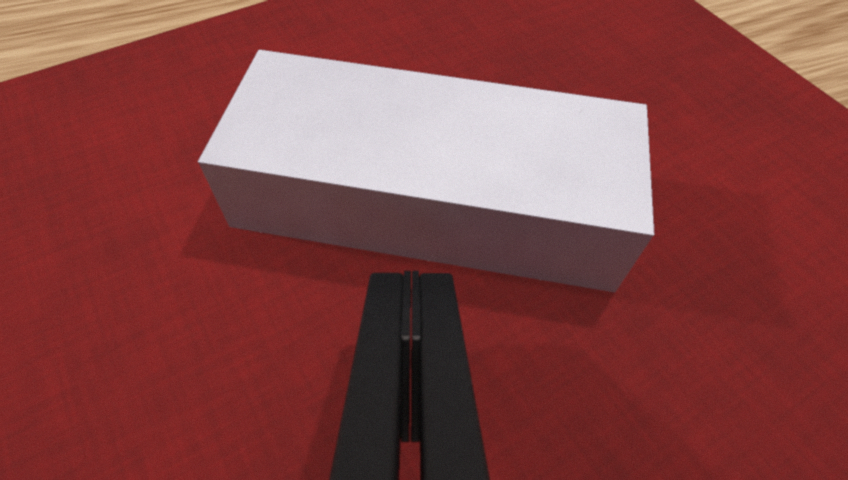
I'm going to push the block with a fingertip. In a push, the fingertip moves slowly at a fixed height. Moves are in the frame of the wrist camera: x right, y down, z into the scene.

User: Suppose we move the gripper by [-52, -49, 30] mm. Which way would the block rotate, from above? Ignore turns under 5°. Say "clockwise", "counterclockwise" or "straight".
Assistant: clockwise

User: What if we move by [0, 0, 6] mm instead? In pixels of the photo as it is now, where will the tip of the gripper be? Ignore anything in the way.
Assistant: [411, 311]

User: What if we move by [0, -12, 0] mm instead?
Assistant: [411, 262]

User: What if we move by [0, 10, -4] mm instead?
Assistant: [409, 360]

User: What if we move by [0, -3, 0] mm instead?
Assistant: [412, 299]
